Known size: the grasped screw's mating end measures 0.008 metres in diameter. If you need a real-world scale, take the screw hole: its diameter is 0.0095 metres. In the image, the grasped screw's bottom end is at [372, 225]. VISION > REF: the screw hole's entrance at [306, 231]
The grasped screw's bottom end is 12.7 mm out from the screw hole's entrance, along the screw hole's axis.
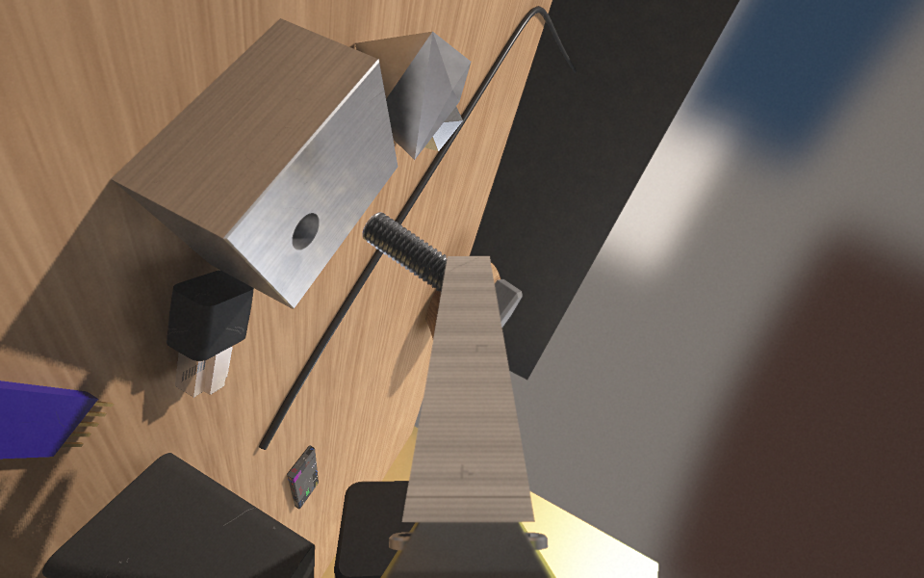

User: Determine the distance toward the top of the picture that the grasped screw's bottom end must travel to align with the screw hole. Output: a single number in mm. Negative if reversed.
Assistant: -8.2
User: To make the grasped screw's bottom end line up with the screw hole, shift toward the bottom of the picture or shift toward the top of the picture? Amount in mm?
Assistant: 8.2 mm down
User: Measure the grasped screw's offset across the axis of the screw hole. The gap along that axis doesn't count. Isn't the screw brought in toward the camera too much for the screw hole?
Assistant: No
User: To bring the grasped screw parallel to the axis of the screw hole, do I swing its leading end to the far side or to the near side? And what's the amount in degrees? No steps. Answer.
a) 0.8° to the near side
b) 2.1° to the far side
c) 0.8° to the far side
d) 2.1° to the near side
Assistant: d
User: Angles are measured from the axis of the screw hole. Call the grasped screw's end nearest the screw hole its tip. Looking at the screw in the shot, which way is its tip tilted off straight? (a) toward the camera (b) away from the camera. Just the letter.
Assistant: b
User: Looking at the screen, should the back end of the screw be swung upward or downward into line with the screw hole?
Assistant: upward
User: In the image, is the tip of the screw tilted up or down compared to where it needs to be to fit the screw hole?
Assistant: up
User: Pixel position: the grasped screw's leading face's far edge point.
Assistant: [378, 229]
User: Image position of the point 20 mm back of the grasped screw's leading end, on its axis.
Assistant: [440, 272]
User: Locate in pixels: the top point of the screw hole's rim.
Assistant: [315, 213]
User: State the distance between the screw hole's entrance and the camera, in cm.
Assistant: 11.0 cm
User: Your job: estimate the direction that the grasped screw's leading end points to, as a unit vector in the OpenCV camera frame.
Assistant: [-0.81, -0.55, 0.20]
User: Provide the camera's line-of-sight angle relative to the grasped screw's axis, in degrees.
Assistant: 64.7
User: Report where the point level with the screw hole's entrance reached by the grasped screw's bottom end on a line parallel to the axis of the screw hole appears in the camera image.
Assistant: [327, 203]
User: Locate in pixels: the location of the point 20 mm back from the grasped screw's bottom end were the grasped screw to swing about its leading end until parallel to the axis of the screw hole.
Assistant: [447, 262]
